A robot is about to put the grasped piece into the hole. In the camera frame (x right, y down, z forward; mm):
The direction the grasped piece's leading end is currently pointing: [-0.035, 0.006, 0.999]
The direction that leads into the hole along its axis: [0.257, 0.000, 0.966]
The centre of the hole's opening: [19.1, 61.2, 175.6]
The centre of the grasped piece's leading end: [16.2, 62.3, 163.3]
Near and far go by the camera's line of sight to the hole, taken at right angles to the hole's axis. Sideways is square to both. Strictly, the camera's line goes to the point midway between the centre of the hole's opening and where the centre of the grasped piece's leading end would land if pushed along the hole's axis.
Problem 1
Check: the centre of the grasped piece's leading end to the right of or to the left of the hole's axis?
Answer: Right

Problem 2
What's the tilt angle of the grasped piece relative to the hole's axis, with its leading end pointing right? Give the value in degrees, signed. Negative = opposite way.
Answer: -15

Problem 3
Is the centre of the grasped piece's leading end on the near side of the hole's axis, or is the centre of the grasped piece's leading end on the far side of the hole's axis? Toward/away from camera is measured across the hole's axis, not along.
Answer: Far side

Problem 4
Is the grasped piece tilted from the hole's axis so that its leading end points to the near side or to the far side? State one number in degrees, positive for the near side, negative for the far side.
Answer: -7
